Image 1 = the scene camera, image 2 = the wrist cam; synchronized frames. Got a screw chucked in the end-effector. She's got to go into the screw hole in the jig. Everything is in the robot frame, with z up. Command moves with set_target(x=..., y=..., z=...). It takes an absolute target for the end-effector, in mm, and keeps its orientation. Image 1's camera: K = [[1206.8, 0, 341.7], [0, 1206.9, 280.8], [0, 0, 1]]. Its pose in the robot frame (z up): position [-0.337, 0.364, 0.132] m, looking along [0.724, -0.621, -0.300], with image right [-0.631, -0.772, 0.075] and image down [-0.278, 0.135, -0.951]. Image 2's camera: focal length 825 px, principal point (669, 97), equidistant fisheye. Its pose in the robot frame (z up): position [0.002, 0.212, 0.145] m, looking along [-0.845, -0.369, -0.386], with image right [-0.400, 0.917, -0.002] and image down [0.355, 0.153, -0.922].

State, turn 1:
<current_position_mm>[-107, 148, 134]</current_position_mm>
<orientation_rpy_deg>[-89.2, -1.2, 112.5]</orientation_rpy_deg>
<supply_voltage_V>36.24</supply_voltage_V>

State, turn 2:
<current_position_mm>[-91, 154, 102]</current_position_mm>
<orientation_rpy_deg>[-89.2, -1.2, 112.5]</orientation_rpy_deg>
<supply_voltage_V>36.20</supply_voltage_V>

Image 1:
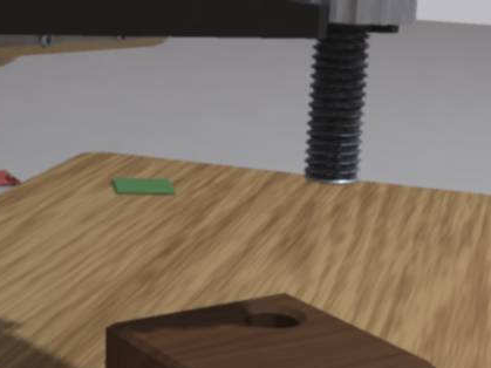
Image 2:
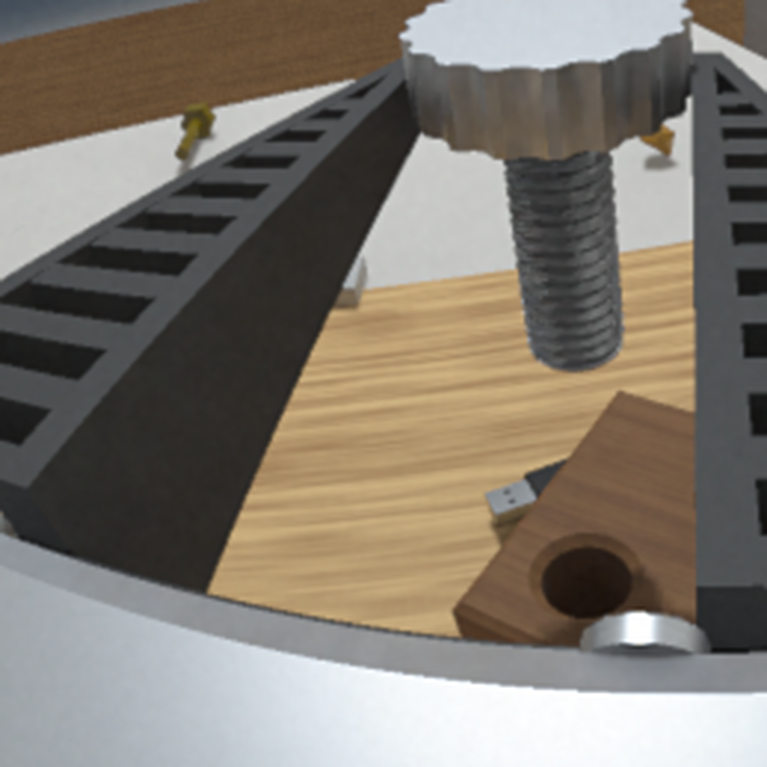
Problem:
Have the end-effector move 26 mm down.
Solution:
set_target(x=-91, y=154, z=76)
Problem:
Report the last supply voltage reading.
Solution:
36.20 V
